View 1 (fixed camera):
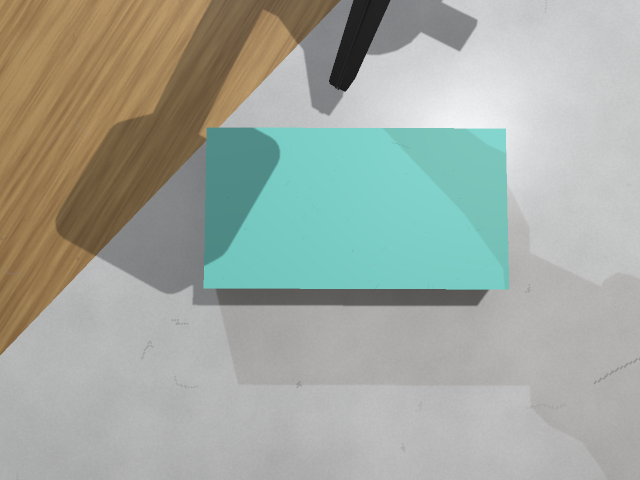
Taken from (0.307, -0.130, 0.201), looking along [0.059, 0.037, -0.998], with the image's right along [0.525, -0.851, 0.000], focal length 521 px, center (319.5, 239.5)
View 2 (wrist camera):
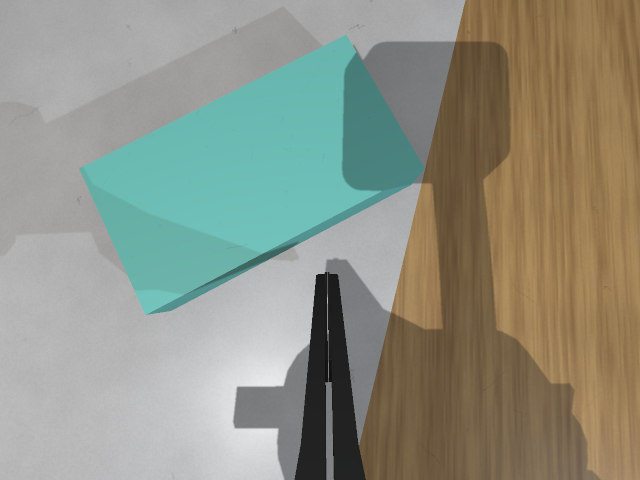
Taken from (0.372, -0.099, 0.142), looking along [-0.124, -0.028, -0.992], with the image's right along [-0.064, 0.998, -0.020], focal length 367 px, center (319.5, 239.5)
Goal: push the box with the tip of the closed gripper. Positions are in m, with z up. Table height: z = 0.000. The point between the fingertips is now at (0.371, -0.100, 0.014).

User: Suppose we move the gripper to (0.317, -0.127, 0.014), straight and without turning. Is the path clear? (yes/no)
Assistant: no

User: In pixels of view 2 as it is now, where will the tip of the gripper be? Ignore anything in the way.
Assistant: (263, 129)

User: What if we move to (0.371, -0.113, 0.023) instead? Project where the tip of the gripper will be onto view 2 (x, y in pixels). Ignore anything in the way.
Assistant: (284, 279)

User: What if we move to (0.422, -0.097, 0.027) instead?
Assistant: (326, 456)
